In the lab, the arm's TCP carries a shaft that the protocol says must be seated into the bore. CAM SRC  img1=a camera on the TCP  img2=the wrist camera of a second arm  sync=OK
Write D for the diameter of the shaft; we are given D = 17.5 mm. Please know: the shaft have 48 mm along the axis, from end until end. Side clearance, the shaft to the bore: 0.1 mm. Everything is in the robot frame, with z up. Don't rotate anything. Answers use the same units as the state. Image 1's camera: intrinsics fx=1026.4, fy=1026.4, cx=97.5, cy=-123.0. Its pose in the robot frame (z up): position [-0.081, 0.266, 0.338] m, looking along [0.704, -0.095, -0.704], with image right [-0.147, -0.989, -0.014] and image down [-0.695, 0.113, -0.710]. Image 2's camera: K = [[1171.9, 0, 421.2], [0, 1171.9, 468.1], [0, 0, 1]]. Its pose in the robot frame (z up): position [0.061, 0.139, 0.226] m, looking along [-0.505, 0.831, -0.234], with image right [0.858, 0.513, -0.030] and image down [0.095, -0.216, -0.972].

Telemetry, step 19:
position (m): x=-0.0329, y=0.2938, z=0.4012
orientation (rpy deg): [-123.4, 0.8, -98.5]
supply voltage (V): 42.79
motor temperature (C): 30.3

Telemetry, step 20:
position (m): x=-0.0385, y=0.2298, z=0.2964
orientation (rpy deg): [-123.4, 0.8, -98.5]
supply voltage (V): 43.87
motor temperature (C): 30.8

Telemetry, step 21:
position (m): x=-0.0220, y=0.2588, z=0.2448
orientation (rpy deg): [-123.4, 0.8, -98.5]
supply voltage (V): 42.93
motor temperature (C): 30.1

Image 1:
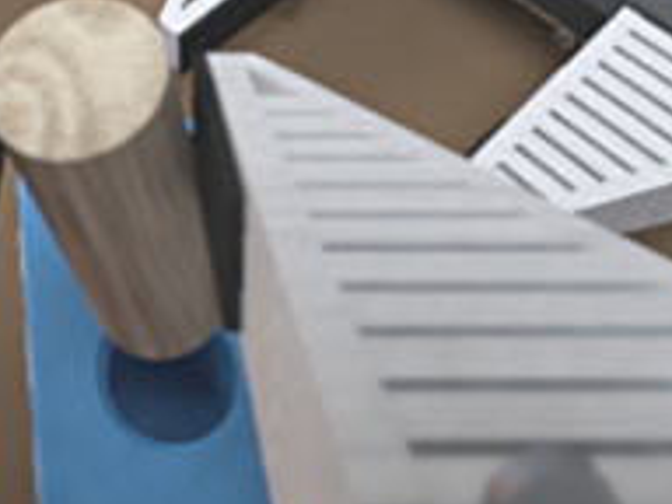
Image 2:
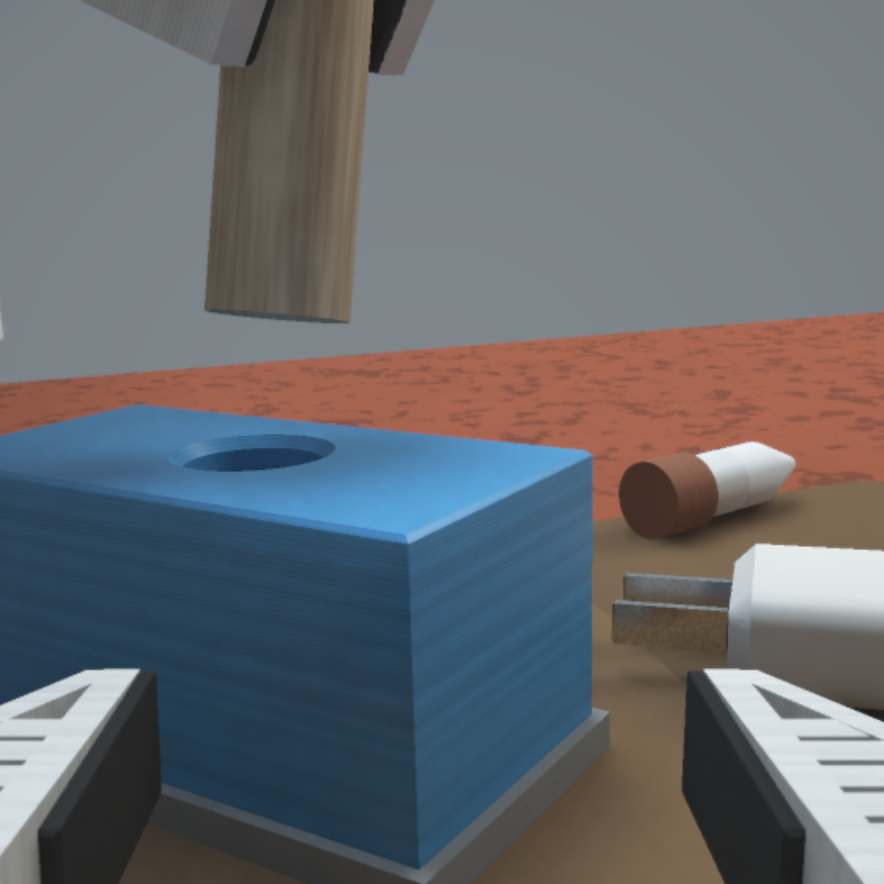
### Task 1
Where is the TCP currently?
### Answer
x=-0.0220, y=0.2588, z=0.2448
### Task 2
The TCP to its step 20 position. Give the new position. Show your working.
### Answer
Now at x=-0.0220, y=0.2588, z=0.2448
Move by x=-0.0165, y=-0.0290, z=0.0516
x: -0.0220 - 0.0165 = -0.0385
y: 0.2588 - 0.0290 = 0.2298
z: 0.2448 + 0.0516 = 0.2964
=> x=-0.0385, y=0.2298, z=0.2964
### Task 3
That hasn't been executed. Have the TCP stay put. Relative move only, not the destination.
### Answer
x=0.0000, y=0.0000, z=0.0000
